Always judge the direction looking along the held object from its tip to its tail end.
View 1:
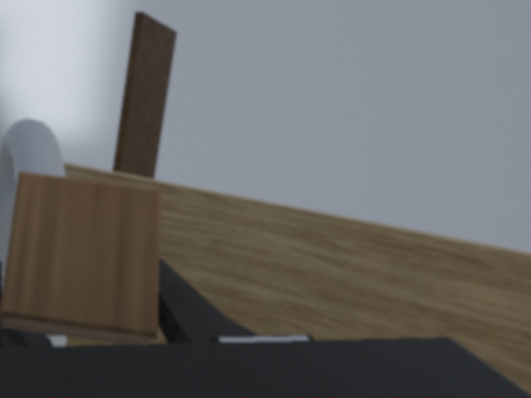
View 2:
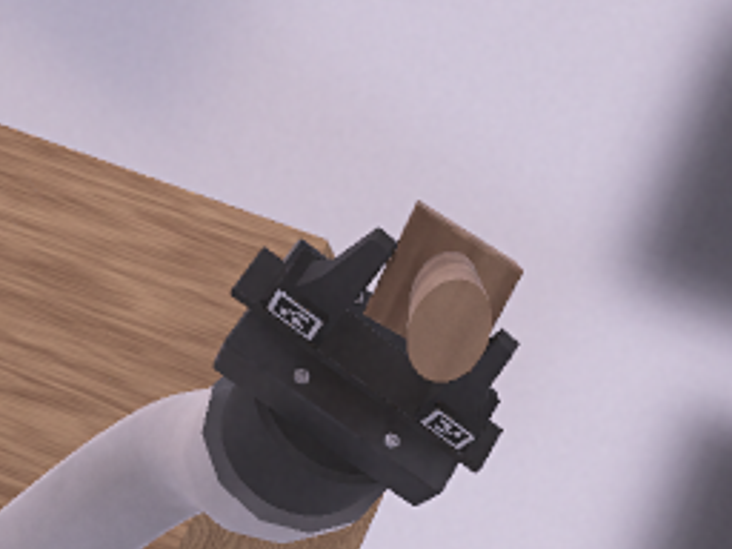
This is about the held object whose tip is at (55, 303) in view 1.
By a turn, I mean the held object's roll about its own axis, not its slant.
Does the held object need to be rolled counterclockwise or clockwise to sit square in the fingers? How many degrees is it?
Clockwise, 9 degrees
